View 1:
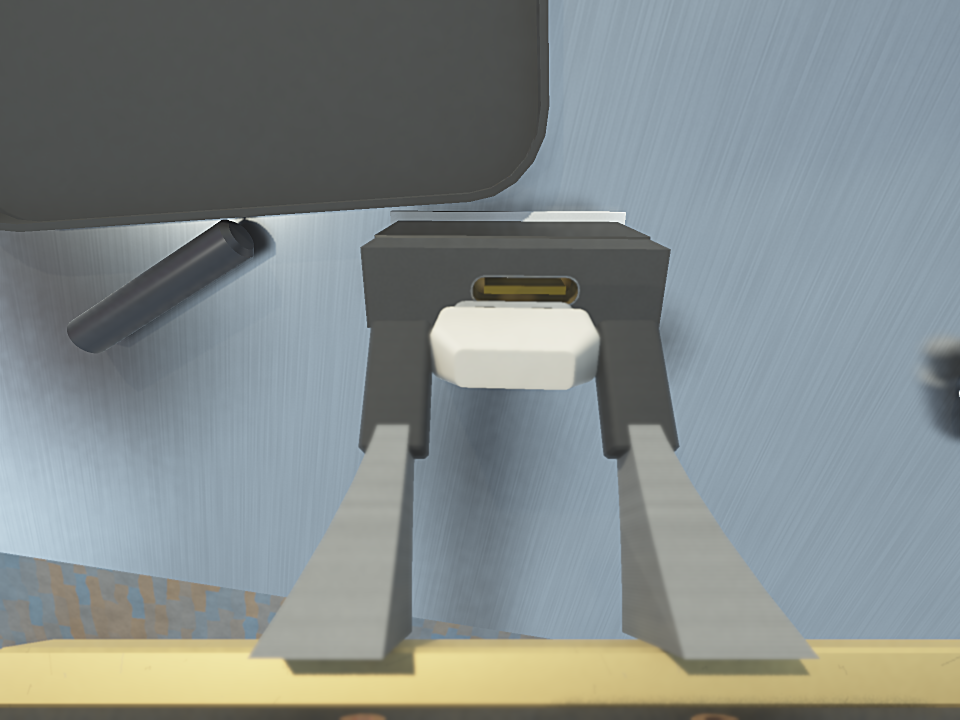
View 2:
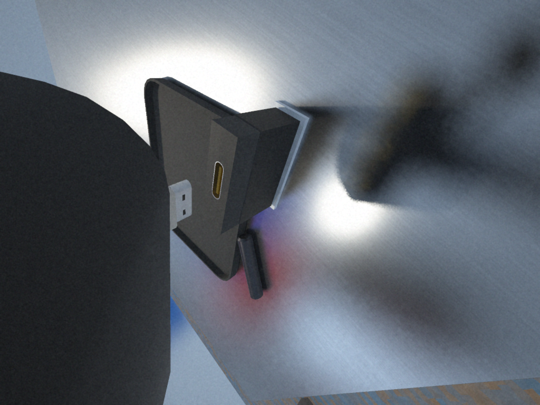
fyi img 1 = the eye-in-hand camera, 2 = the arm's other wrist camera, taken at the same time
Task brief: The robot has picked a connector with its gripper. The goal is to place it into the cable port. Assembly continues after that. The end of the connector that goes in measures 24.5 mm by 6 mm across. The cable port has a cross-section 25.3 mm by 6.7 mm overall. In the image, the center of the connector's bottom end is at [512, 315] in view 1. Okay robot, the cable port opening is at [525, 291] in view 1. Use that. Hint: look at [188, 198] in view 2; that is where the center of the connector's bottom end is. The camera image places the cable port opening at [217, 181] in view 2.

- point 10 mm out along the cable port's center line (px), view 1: [528, 302]
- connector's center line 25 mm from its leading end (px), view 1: [513, 363]
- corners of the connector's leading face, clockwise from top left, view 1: [452, 300], [574, 302], [572, 330], [453, 328]
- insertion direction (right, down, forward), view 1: [0.02, -0.37, 0.93]
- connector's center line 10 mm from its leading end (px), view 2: [171, 205]
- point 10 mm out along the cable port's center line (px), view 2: [203, 186]
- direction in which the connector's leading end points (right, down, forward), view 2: [0.66, -0.39, 0.64]
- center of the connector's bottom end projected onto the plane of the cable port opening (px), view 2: [217, 186]
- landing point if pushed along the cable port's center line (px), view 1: [509, 292]
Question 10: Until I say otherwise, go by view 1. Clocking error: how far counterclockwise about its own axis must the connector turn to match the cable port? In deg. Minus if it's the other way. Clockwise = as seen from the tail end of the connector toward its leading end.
0
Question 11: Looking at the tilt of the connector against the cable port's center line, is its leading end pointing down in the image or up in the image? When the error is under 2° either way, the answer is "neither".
neither
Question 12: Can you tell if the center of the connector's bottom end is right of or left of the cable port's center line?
left
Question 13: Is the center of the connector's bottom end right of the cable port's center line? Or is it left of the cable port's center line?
left
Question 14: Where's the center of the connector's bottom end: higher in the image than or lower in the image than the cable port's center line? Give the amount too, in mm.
lower, 0.3 mm
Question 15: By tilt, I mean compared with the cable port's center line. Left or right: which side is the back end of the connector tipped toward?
Left
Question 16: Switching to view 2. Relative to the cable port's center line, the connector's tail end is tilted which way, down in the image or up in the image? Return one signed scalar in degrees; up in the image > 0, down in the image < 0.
-1
